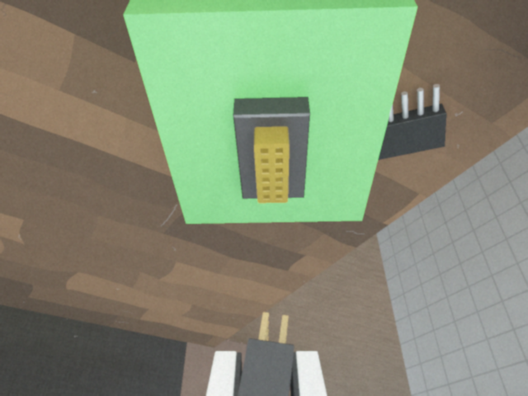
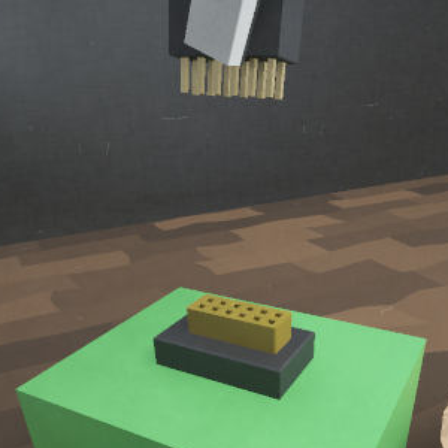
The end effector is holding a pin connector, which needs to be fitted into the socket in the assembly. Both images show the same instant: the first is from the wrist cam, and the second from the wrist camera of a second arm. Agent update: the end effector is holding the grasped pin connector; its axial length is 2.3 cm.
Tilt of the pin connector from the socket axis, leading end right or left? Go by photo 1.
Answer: right

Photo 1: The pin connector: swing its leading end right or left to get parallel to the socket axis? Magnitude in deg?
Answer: 9 deg left

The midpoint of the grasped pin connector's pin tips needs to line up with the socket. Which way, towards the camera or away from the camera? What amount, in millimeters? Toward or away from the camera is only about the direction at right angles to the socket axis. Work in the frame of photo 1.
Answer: 0 mm

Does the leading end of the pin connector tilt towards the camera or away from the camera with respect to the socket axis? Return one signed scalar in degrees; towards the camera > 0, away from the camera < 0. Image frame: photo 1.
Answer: -1
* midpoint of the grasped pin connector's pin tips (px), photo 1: [274, 334]
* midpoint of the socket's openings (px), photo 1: [272, 175]
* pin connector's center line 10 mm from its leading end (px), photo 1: [269, 371]
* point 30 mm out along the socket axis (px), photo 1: [273, 241]
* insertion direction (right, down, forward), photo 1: [0.00, -0.77, 0.64]
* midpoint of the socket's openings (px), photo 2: [238, 310]
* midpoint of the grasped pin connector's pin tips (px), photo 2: [230, 95]
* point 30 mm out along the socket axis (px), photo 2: [235, 216]
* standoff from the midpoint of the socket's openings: 61 mm
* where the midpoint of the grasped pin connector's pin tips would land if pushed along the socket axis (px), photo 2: [237, 309]
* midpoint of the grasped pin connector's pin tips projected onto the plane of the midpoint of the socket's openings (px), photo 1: [272, 176]

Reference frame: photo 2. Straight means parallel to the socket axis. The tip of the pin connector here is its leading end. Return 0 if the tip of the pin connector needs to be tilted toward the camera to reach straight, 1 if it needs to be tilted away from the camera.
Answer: 1

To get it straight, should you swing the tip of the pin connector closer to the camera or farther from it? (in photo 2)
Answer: farther

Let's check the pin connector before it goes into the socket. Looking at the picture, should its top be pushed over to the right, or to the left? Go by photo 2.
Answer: Left

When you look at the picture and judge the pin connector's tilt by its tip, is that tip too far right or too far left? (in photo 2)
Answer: The tip is too far left.
